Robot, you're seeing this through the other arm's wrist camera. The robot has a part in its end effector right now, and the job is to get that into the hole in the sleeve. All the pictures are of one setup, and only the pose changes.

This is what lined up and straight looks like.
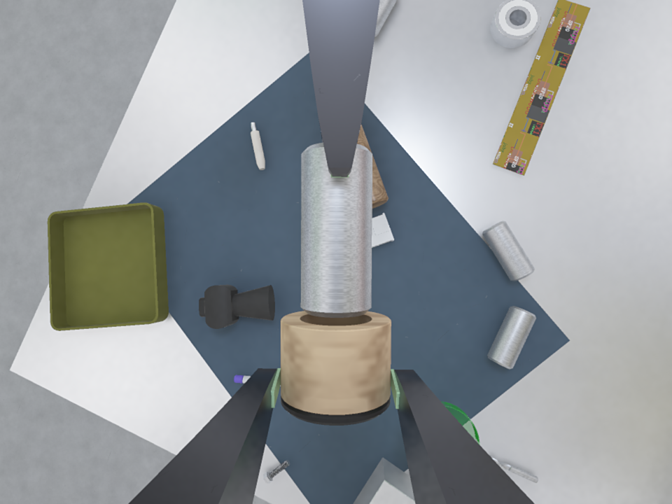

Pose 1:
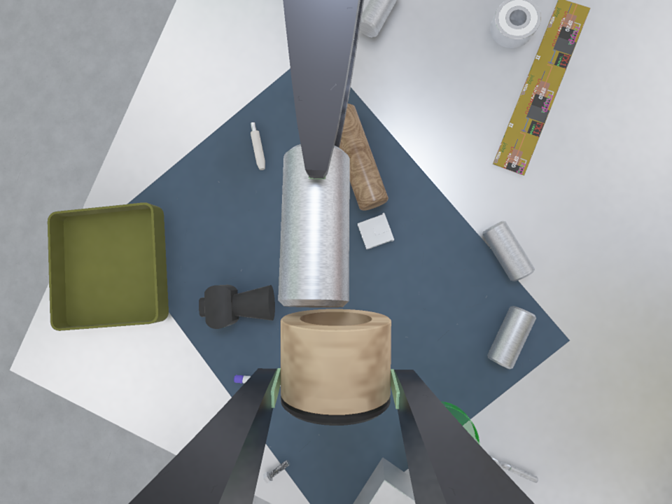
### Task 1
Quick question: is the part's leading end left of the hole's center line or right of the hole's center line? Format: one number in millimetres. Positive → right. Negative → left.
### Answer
-8
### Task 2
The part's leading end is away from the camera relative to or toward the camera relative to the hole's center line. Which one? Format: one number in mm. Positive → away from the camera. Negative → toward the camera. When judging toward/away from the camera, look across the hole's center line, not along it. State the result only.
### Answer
0
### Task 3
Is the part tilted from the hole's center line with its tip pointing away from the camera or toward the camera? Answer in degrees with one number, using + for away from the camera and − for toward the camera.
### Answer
-11
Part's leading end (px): (313, 306)
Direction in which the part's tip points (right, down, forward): [-0.01, 0.98, -0.17]

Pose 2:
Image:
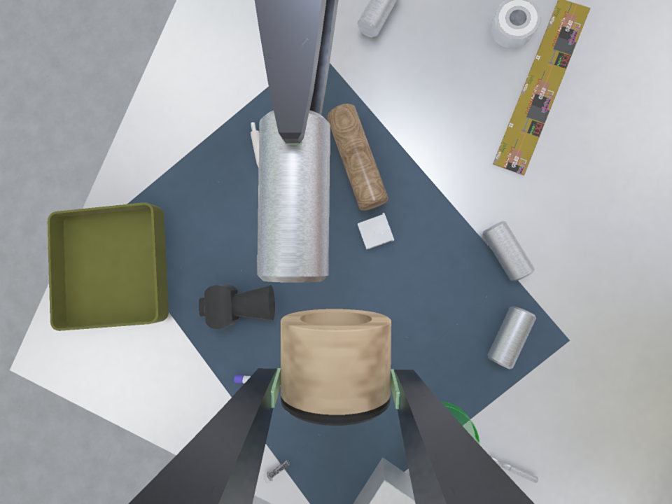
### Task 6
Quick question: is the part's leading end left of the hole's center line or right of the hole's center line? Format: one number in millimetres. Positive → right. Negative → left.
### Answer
-15
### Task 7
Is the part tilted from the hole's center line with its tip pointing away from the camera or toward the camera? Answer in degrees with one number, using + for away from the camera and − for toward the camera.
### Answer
-2
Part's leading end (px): (293, 280)
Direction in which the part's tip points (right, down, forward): [-0.01, 1.00, -0.02]
